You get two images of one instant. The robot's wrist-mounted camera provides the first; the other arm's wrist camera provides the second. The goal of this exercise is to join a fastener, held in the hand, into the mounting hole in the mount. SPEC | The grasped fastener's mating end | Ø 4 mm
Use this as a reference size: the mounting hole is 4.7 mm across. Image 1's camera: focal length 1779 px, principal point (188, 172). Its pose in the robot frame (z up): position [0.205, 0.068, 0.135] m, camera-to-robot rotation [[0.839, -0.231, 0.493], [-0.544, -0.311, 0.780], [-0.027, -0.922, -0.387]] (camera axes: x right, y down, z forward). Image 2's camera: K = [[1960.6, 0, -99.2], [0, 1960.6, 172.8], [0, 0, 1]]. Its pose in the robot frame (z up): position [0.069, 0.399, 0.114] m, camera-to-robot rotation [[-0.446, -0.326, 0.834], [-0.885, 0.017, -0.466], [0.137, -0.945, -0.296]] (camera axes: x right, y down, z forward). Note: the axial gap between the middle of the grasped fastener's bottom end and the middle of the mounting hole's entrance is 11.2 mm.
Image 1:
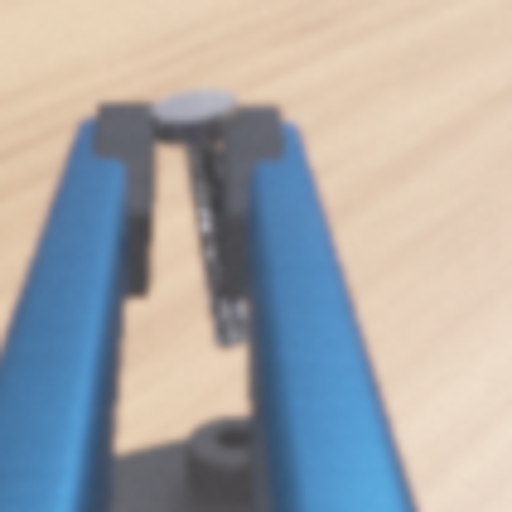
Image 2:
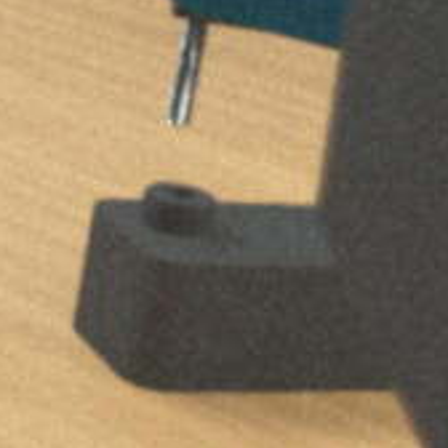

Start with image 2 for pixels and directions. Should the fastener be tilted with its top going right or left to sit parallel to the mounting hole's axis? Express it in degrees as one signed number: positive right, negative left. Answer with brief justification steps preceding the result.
Tip at (177, 122)
10 mm back along its center line: (189, 62)
If it were straight, that would be at (189, 60)
The difference has a component of 0.4 px right
At about 6.58 px/mm, that's 0.4 / 6.58 = 0.1 mm
Its top leans asin(0.1 / 10) = 1° that way, so its tip points left
Final answer: -1
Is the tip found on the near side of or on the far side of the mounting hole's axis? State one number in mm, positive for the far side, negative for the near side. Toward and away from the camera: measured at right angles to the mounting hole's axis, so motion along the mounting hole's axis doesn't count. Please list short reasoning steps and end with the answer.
Image 2: tip at (177, 122), mounting hole at (180, 192)
Image 1: tip at (230, 342), mounting hole at (235, 438)
Let g be the gap along the axis, d the offset away from image 2's camera, and s the offset to the right in image 2
s ≈ -2.5 mm
In image 2 it looks 10.6 mm out along the axis: 0.96 g + 0.28 d = 10.6
In image 1 it looks -0.3 mm across the axis (right is positive): 1.0 d - 0.06 s = -0.3
Solving: g = 11.2 mm, d = -0.4 mm
Final answer: -0.4
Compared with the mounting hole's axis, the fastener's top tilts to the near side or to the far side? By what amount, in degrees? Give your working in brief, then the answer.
Tip at (177, 122)
10 mm back along its center line: (189, 62)
If it were straight, that would be at (189, 60)
The difference has a component of 1.7 px to the near side
At about 1.44 px/mm, that's 1.7 / 1.44 = 1.2 mm
Its top leans asin(1.2 / 10) = 7° that way, so its tip points to the far side
Final answer: 7° to the near side
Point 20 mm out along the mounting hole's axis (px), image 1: (232, 284)
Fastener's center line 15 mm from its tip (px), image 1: (212, 225)
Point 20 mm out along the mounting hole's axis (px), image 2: (204, 70)
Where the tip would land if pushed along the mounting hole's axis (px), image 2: (164, 190)
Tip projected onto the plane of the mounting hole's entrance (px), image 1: (232, 427)
